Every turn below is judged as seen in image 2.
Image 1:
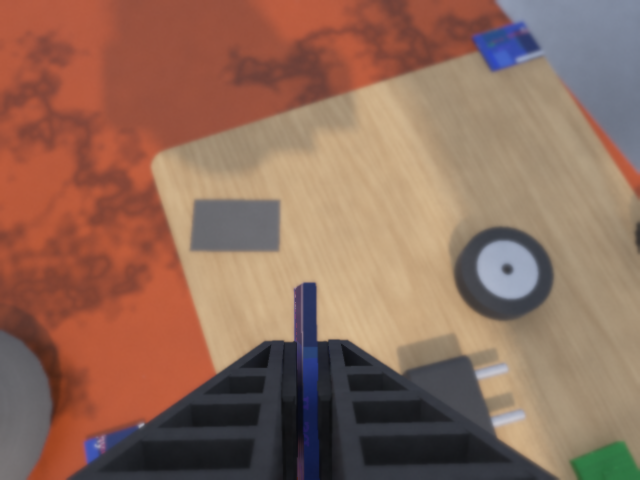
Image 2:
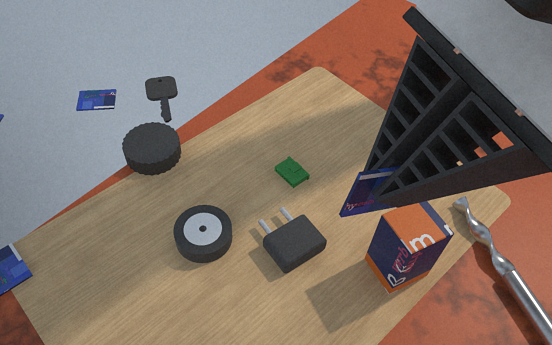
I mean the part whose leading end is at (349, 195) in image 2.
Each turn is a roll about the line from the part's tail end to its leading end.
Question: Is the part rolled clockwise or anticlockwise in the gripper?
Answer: anticlockwise
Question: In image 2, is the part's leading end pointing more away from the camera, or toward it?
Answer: toward
